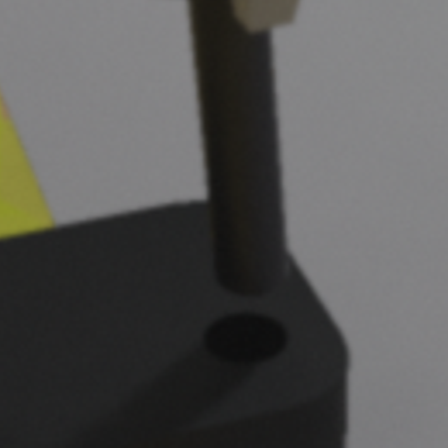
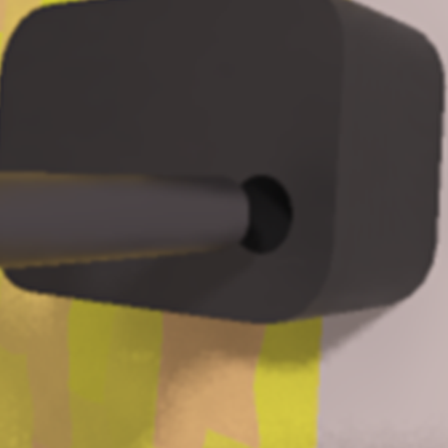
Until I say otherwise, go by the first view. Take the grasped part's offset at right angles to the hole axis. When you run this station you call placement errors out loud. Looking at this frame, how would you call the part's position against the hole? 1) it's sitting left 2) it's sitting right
2

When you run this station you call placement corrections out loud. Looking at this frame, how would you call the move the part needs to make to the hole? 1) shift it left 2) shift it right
1

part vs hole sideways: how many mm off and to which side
1.0 mm, right

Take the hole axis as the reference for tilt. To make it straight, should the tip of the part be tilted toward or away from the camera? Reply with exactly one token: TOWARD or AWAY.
TOWARD

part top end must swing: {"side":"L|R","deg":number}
{"side":"R","deg":3}

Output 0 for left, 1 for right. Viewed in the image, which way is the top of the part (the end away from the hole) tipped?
0
